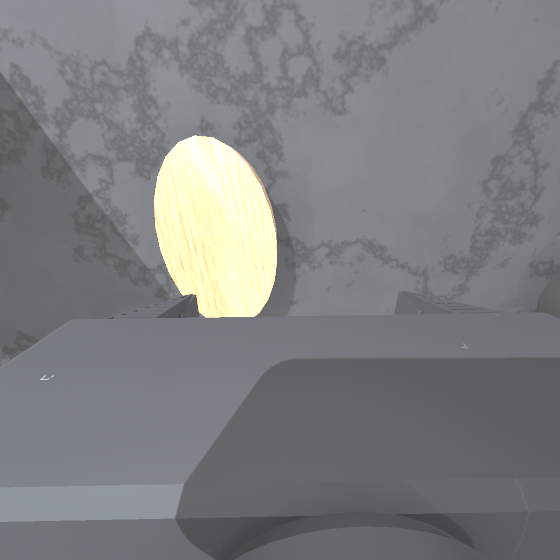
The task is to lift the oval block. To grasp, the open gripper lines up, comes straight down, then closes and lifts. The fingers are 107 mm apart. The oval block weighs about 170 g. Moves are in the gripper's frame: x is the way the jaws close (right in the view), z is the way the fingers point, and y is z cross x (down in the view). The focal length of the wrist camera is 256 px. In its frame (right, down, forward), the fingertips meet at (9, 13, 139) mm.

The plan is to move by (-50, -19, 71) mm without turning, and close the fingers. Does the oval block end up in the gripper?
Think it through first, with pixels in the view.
Open fingertips: (156, 241) and (295, 240)
Their height above the table: 11 mm
Way in: clear.
The fingers overlap it by 22 mm from their tips.
Width at the pads: 80 mm
Once gripped, the pads press on it head-on.
Weight: about 170 g
Center of mass: (222, 238), 4 mm horizontally from the middle of where it's gripped
The pads can hold that.
Answer: Yes

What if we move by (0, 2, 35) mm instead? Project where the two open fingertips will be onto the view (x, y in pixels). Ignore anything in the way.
(213, 284) and (373, 281)

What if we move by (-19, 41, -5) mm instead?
(172, 373) and (356, 370)

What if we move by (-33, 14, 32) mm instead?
(164, 302) and (323, 300)

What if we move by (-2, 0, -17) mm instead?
(183, 321) and (407, 318)

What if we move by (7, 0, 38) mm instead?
(224, 279) and (382, 277)

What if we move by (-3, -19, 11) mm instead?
(193, 264) and (386, 262)

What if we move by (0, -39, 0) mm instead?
(187, 232) and (408, 229)

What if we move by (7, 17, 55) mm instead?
(230, 292) and (370, 290)
